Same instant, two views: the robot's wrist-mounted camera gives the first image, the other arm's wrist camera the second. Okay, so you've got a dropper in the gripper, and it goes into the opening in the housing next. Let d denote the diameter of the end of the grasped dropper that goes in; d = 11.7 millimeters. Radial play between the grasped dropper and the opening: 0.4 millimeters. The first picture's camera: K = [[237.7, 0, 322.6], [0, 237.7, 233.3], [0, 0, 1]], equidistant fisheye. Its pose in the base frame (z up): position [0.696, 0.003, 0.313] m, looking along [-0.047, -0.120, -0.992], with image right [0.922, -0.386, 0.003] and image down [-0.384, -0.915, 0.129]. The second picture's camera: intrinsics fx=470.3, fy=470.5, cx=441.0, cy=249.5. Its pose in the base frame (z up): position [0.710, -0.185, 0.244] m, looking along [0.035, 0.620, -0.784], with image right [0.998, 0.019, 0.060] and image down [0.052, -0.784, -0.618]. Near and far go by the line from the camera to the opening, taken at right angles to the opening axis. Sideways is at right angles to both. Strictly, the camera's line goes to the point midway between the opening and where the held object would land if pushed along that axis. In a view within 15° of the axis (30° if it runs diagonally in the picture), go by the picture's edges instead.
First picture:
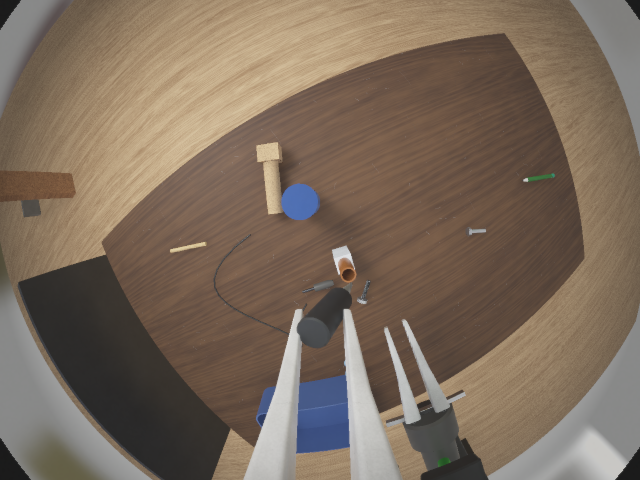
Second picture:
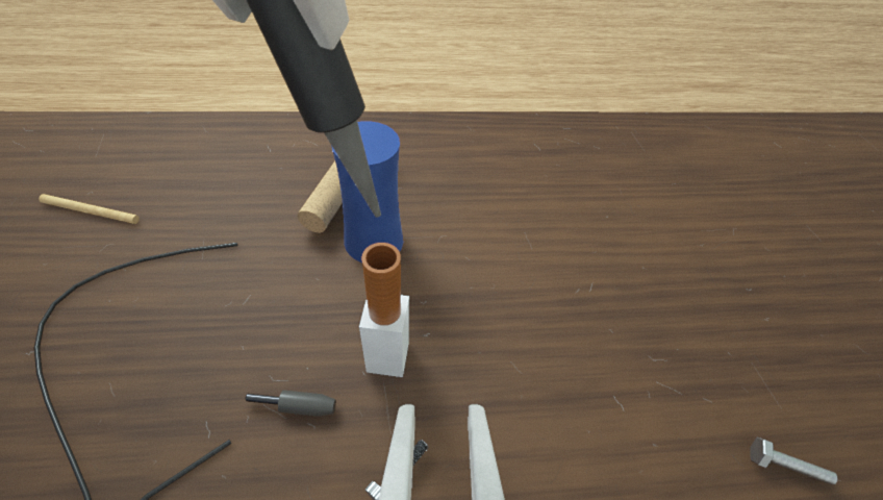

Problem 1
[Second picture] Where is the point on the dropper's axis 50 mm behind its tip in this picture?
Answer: (322, 83)
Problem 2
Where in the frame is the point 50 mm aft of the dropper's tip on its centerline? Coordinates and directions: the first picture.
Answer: (335, 305)
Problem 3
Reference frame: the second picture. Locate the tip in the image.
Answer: (378, 215)
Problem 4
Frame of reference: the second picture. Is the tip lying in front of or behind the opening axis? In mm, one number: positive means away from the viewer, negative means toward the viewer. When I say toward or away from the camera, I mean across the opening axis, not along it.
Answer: 0
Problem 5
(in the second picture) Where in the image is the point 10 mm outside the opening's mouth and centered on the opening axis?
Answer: (380, 241)
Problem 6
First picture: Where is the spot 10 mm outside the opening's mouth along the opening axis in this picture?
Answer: (349, 278)
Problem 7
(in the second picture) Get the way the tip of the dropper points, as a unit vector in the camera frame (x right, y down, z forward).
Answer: [0.24, 0.72, 0.65]
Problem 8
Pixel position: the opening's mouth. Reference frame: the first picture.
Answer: (348, 274)
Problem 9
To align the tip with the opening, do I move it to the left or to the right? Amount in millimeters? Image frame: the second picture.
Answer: 0 mm
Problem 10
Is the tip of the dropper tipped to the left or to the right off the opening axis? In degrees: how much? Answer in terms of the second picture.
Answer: Right, 16 degrees
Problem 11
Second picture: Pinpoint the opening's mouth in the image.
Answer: (381, 257)
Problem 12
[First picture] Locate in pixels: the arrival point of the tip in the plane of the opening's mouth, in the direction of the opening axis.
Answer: (348, 275)
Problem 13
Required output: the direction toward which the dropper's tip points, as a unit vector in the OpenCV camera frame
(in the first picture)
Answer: [0.33, -0.10, 0.94]
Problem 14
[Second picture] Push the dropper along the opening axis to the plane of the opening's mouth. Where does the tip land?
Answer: (380, 257)
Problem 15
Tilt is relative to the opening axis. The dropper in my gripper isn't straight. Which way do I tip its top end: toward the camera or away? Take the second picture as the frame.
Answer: Toward the camera.
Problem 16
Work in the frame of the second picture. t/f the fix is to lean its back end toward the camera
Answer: true
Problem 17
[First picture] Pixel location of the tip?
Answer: (351, 283)
